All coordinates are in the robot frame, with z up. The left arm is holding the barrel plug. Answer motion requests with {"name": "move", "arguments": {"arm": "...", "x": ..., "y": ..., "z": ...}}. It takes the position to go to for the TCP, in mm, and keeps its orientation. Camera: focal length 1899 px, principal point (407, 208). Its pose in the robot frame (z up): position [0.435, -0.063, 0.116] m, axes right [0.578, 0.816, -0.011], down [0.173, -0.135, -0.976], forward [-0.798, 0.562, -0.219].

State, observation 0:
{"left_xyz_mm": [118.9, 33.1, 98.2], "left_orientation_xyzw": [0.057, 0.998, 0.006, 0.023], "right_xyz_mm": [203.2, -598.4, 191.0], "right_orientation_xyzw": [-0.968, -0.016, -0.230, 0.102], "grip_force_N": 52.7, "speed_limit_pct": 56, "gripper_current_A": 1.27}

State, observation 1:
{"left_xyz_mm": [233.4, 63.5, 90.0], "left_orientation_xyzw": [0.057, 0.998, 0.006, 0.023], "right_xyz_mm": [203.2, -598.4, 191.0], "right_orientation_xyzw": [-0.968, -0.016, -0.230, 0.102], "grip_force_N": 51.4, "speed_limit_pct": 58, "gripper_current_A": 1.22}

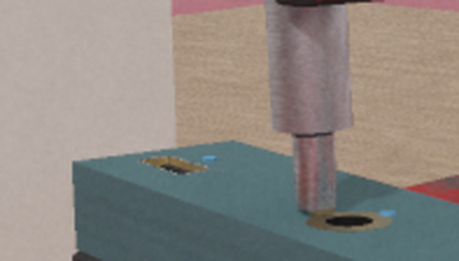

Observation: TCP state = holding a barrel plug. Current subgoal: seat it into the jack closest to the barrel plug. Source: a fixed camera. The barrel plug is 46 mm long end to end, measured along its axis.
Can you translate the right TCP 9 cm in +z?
{"name": "move", "arguments": {"arm": "right", "x": 203.2, "y": -598.4, "z": 281.0}}
